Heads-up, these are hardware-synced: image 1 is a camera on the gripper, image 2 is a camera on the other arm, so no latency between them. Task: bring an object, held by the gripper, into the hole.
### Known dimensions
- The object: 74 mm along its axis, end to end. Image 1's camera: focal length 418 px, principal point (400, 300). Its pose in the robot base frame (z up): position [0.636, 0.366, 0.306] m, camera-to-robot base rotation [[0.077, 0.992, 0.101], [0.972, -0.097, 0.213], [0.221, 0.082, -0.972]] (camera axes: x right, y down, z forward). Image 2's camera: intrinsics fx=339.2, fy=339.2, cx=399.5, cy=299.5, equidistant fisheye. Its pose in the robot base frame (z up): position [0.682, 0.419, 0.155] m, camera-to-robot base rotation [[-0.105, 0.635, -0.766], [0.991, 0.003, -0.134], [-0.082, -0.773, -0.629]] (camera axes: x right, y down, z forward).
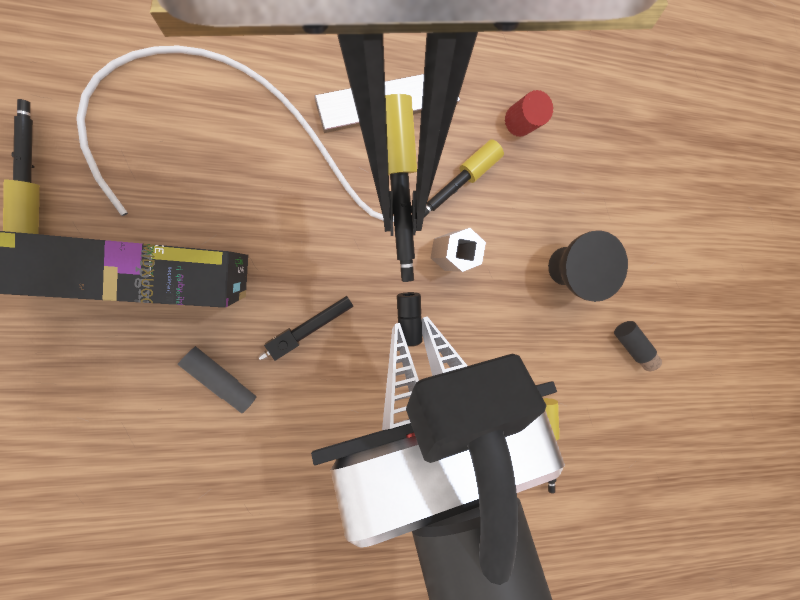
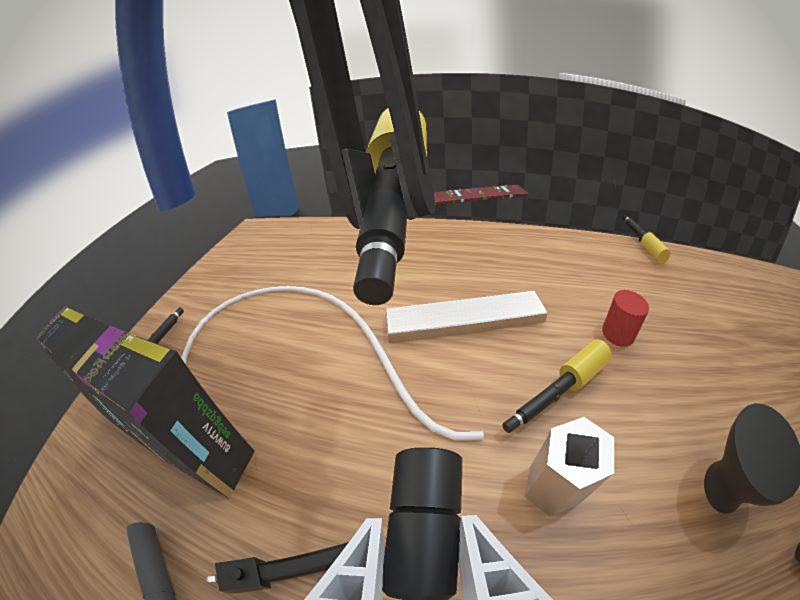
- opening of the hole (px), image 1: (408, 294)
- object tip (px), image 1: (407, 280)
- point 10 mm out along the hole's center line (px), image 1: (407, 275)
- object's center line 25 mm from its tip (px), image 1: (403, 223)
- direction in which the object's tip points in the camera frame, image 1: [0.08, 0.97, 0.23]
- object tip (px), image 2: (372, 292)
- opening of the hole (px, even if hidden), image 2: (429, 456)
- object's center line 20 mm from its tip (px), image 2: (385, 214)
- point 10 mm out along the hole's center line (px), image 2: (431, 410)
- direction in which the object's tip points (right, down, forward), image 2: [-0.06, 0.72, -0.69]
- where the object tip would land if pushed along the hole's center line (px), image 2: (356, 374)
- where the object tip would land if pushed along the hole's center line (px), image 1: (409, 309)
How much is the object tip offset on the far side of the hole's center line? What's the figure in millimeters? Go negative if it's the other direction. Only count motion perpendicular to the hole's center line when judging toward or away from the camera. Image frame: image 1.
-31.5
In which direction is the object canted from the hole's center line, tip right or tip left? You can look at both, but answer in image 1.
right
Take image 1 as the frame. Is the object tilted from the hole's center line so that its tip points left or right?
right
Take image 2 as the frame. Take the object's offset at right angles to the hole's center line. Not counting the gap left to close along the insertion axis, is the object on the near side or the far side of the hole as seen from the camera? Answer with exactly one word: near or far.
near
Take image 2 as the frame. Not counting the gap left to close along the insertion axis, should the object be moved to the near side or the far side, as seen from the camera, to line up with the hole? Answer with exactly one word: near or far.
far
